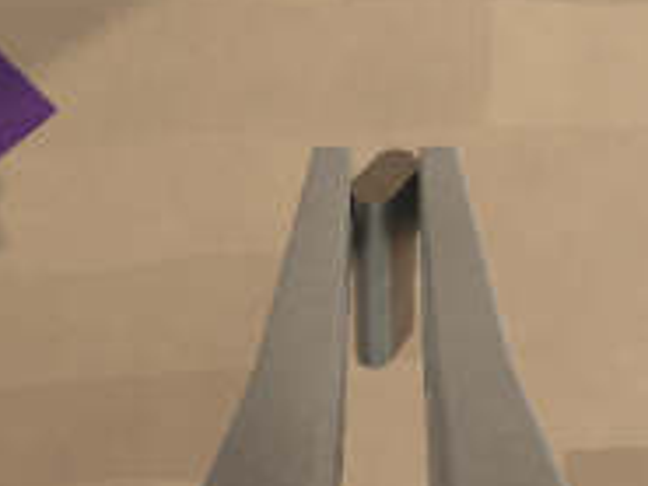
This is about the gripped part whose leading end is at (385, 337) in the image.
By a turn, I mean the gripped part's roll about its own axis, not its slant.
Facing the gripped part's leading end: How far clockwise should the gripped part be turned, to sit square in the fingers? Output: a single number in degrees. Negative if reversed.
31
